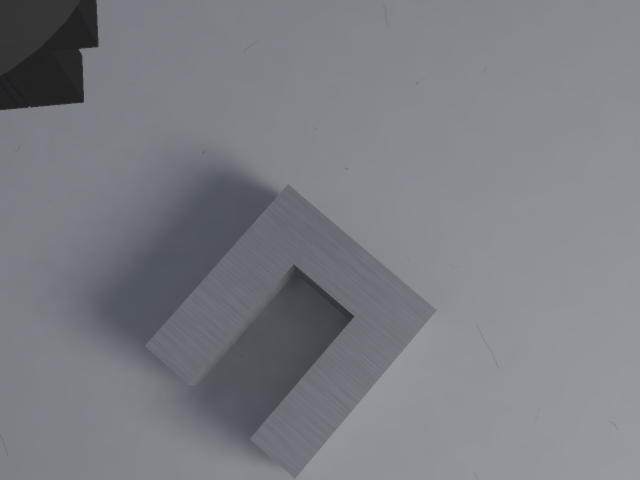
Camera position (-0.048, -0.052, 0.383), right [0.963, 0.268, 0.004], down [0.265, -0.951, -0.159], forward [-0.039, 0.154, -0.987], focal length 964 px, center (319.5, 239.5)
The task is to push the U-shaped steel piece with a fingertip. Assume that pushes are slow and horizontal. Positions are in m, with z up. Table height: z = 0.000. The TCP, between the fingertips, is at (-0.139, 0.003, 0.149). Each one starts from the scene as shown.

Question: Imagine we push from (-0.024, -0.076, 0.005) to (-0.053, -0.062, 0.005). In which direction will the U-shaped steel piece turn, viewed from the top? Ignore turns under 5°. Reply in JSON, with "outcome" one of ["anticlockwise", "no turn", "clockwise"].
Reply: {"outcome": "clockwise"}

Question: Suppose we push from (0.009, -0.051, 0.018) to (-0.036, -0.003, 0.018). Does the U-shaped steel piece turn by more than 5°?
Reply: Yes

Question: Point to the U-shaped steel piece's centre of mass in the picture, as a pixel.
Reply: (300, 321)

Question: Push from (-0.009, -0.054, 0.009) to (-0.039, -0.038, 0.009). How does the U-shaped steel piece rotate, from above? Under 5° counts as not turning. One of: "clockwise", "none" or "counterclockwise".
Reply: none

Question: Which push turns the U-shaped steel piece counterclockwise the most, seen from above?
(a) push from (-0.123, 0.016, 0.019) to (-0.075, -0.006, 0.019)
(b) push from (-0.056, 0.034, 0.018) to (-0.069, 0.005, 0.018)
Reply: (b)

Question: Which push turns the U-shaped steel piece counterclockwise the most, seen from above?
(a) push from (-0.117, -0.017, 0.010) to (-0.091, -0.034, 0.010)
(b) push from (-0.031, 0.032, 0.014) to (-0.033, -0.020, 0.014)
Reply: (a)
